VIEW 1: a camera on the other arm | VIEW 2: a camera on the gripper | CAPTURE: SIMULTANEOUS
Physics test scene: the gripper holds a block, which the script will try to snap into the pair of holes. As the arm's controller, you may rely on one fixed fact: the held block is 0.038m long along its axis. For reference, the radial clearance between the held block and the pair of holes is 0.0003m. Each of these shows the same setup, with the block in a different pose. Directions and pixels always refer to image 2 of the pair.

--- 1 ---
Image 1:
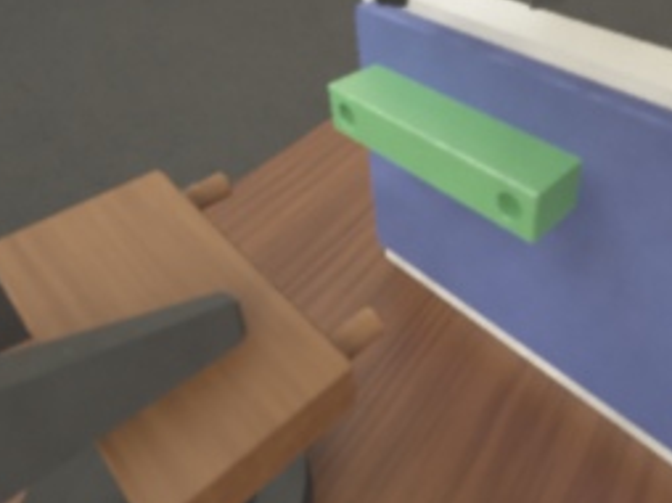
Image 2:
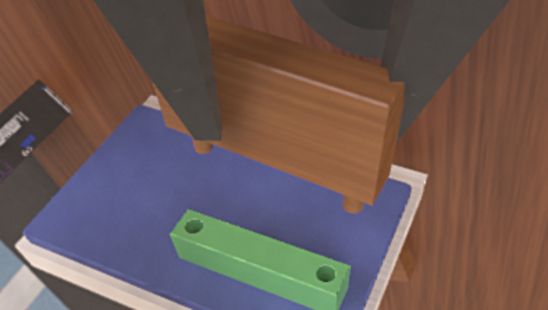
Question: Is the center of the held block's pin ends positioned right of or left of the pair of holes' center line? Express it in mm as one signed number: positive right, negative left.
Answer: +7.7

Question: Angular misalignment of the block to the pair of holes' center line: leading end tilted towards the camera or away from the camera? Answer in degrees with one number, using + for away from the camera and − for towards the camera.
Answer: +0.2

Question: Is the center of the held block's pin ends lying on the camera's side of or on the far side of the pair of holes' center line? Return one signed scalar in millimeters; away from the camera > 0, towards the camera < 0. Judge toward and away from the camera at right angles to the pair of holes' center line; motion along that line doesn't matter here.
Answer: +3.6

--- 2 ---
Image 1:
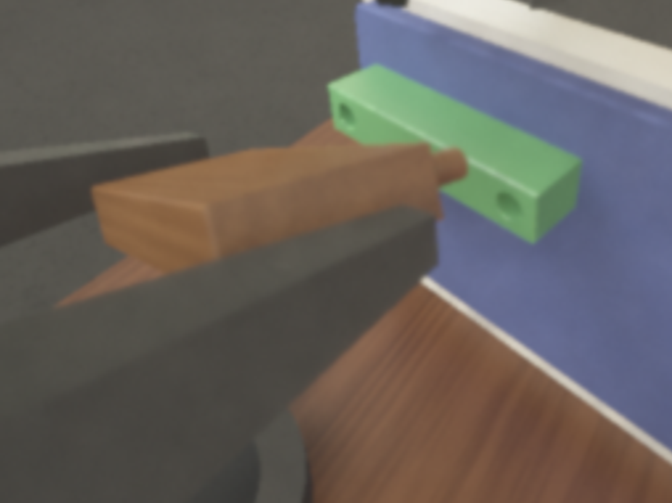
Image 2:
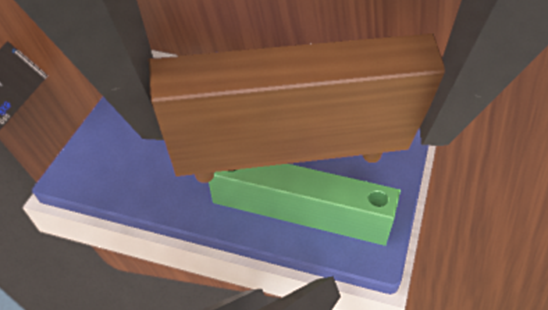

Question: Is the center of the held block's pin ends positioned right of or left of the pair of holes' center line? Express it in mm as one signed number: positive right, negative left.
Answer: -3.9

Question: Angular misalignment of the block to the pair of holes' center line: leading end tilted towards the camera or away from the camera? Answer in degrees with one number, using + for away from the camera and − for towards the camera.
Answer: +11.5

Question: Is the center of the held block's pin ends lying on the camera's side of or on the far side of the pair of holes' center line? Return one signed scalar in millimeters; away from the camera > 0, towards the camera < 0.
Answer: -5.8

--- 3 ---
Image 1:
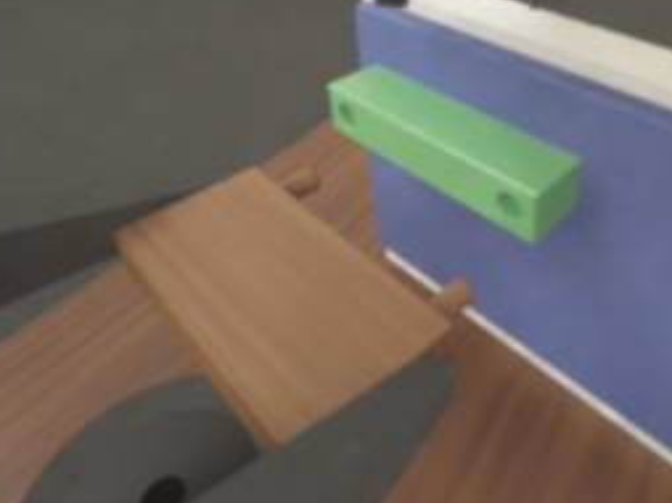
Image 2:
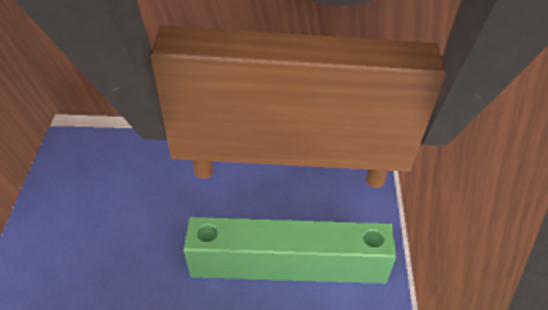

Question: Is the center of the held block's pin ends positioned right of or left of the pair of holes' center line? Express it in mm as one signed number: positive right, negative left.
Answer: -0.9

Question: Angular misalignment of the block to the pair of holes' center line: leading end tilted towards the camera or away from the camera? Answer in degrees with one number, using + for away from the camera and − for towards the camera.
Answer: +0.1

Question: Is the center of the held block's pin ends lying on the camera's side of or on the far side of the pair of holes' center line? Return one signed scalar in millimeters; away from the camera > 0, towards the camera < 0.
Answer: +10.8

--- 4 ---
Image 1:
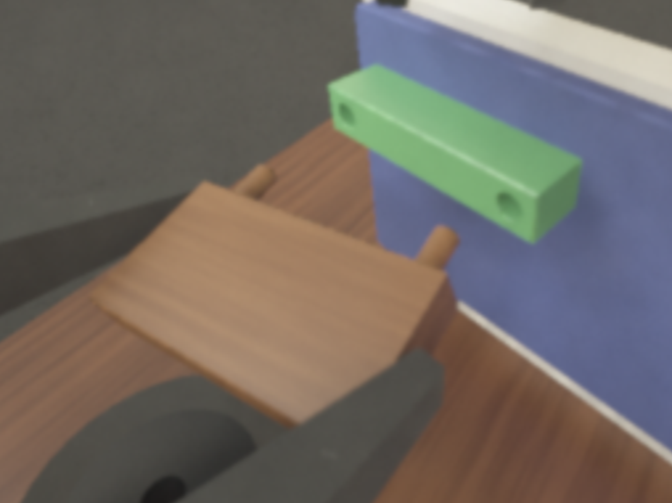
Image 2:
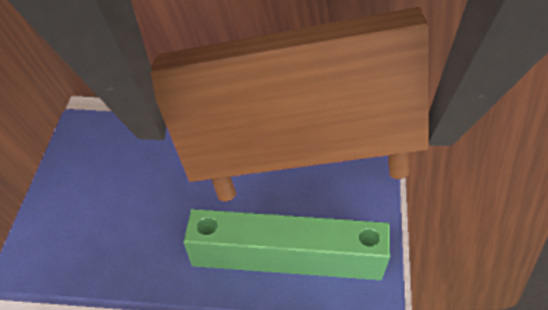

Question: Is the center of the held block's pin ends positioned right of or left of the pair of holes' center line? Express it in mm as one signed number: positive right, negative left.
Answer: +5.9

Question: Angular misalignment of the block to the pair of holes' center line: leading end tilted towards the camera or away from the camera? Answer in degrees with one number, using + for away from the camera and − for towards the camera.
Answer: -15.6

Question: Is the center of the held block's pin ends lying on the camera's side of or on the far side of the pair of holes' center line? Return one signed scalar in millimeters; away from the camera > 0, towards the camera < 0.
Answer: +5.7

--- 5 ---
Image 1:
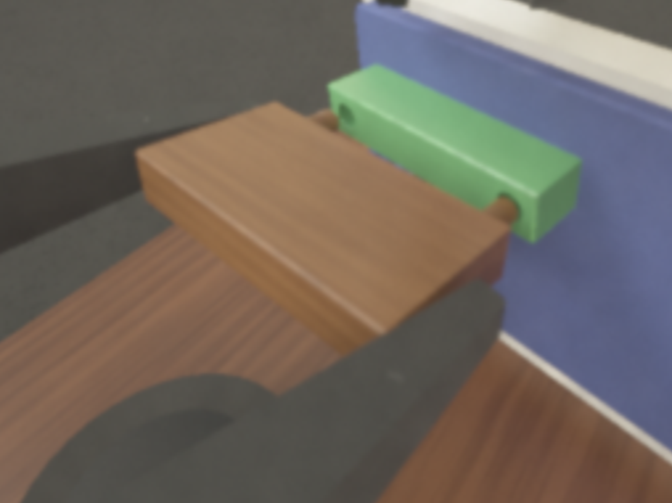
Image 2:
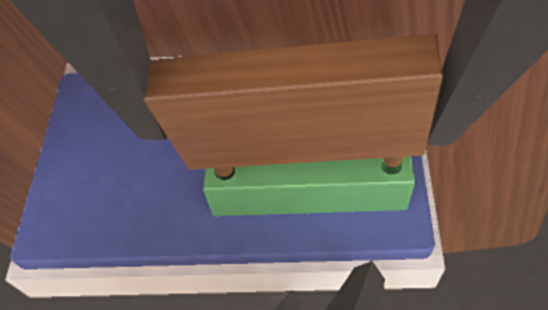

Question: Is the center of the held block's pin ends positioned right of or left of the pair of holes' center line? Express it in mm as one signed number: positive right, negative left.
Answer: -0.1

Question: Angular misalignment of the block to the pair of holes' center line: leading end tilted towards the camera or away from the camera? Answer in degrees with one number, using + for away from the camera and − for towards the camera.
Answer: +6.4

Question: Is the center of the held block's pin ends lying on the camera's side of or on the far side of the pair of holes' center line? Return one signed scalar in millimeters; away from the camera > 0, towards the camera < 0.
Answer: -0.2
